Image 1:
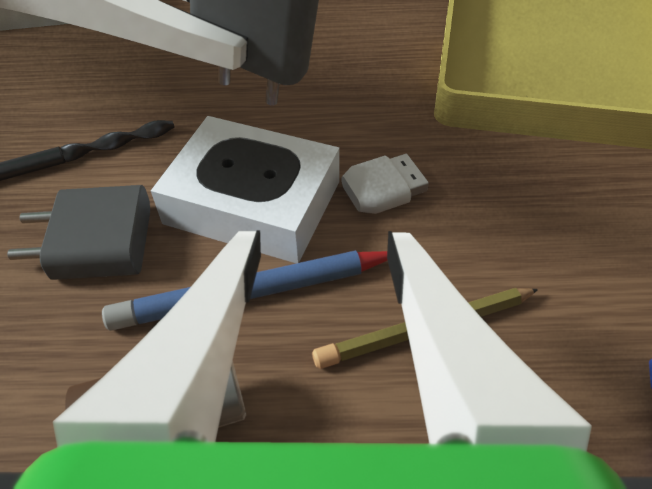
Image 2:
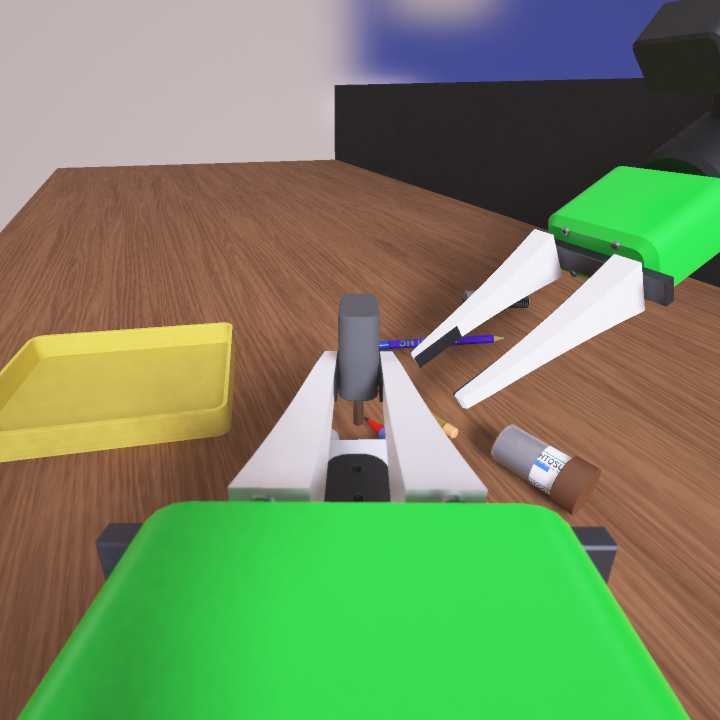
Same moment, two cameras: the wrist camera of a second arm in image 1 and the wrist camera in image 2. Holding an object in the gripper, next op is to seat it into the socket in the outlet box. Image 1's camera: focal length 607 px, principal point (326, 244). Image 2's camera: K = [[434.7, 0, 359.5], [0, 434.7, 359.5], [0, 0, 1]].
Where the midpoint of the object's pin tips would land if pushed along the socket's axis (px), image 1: (259, 170)
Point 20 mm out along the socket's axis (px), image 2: (358, 452)
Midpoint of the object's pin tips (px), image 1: (247, 92)
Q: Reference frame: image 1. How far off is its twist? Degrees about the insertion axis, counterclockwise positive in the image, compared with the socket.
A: -3.0
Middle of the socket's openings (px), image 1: (248, 168)
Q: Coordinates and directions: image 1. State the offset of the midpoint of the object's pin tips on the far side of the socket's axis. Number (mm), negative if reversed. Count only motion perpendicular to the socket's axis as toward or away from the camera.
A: -2.3
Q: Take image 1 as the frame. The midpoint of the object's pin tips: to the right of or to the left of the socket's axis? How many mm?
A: 4.1 mm right
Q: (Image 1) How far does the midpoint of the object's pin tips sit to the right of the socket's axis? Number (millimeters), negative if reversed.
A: 4.1
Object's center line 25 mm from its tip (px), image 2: (358, 362)
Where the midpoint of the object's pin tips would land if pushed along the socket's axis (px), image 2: (356, 475)
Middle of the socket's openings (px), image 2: (357, 482)
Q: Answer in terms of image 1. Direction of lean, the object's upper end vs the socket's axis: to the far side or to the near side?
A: Near side
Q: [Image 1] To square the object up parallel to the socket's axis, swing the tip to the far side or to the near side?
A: Near side
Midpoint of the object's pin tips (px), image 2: (358, 413)
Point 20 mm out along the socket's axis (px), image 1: (242, 130)
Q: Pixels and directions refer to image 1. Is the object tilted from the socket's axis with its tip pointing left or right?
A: Left
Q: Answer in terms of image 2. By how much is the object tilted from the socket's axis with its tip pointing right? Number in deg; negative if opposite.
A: 0.9
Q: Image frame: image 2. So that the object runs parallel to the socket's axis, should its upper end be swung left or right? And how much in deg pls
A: 0.9 degrees right
